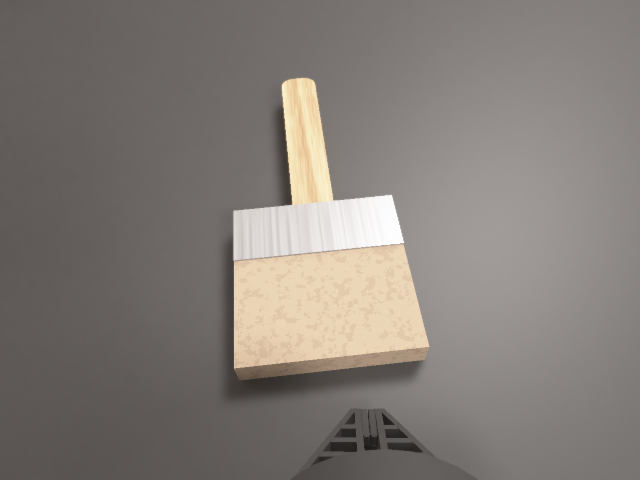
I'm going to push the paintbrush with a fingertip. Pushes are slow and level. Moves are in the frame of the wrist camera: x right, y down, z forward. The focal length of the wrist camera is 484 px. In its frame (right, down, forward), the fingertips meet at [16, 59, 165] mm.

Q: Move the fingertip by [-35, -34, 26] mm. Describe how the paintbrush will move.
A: It slides, and turns clockwise by about 15° (seen from above).

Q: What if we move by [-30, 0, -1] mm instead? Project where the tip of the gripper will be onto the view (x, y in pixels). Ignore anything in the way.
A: [279, 414]
